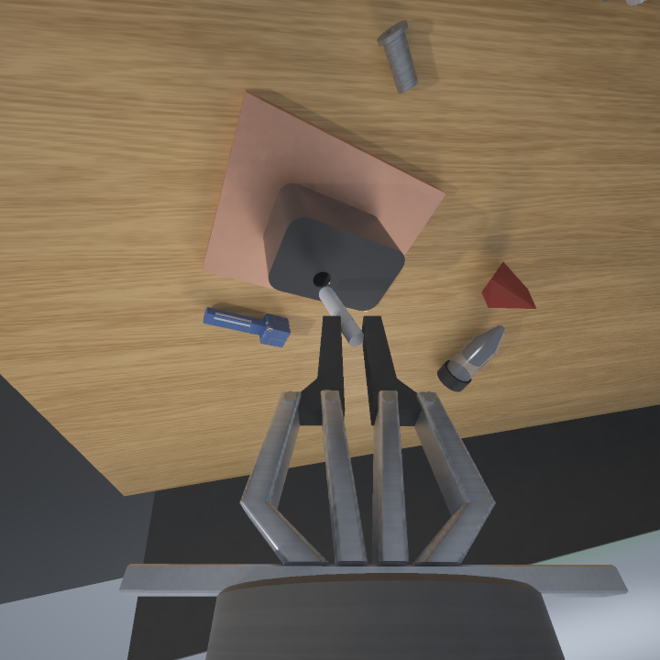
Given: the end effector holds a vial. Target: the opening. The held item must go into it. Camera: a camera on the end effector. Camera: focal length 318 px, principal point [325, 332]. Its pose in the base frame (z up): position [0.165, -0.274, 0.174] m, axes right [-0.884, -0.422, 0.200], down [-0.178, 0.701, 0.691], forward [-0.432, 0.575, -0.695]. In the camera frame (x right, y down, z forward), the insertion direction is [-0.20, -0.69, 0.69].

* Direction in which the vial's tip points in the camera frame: [-0.38, -0.65, 0.66]
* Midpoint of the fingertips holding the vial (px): [351, 325]
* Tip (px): [325, 292]
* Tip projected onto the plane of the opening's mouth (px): [322, 284]

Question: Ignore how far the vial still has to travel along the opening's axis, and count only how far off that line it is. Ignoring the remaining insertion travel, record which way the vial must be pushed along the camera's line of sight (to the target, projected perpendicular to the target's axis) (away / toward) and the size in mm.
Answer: Toward, 3.5 mm

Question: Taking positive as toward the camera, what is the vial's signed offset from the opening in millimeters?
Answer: -3.5 mm

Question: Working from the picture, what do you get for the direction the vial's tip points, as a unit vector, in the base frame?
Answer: [0.16, 0.09, -0.98]
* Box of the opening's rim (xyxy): [313, 272, 330, 287]

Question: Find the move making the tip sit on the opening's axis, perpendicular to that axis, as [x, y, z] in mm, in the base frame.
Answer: [1.8, -3.0, 0.0]

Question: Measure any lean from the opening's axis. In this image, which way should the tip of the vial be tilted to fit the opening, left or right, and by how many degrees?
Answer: Right, 10 degrees

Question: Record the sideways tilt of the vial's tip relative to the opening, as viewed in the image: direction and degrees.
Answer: Left, 10°
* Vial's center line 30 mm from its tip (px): [348, 327]
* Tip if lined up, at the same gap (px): [324, 287]
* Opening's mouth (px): [322, 279]
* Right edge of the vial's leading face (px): [331, 289]
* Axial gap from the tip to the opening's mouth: 7.0 mm
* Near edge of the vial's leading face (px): [323, 287]
